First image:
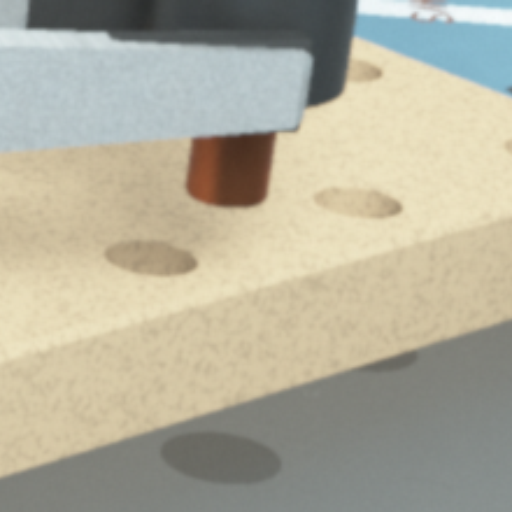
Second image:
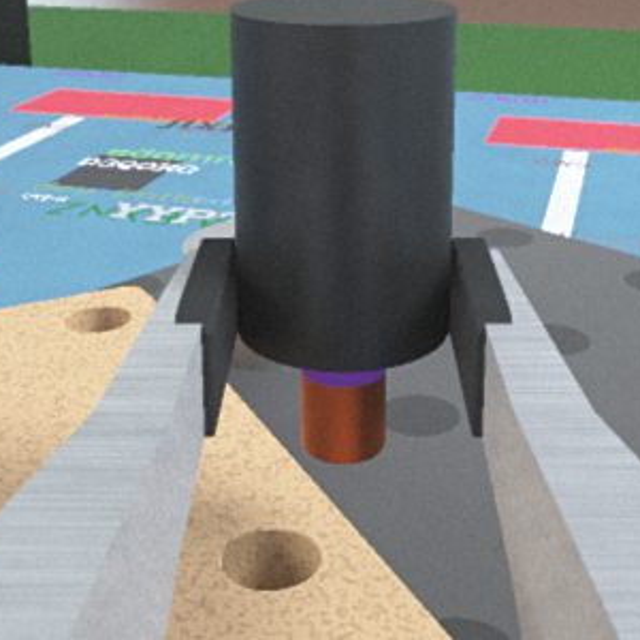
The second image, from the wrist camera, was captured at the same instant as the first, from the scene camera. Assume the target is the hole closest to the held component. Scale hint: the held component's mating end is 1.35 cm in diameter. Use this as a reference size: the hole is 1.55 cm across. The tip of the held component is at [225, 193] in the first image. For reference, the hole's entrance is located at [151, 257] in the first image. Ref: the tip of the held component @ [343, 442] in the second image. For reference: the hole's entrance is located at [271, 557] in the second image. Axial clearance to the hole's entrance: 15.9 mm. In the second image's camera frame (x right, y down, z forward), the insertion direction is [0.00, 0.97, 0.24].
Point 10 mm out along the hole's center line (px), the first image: [159, 202]
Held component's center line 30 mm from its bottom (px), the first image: [251, 18]
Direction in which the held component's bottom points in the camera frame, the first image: [-0.05, 0.88, 0.48]
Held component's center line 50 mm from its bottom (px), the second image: [343, 138]
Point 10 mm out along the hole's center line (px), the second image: [270, 500]
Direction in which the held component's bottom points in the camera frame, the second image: [0.00, 0.97, 0.24]
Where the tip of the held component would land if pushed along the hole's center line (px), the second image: [343, 530]
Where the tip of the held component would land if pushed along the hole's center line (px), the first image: [213, 283]
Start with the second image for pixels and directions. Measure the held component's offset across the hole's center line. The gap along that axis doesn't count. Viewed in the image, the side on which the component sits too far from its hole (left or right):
Right
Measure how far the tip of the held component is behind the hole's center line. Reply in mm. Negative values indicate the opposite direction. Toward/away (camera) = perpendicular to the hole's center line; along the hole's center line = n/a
6.6
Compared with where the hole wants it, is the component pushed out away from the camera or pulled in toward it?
Pushed out
